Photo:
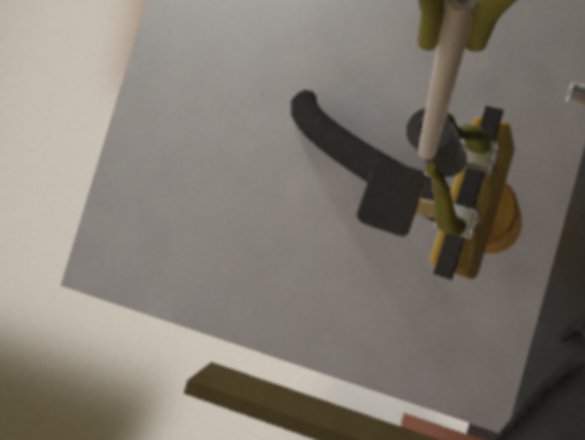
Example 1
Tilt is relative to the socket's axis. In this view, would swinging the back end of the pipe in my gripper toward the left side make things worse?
No
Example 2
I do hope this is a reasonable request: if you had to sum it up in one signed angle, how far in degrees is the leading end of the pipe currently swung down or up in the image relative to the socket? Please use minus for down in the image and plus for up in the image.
-1.6°
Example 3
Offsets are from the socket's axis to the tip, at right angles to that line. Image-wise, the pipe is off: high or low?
Low
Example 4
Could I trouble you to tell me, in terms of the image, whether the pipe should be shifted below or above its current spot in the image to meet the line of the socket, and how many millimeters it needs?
Above, 13.4 mm
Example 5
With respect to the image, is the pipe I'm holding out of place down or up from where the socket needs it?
down
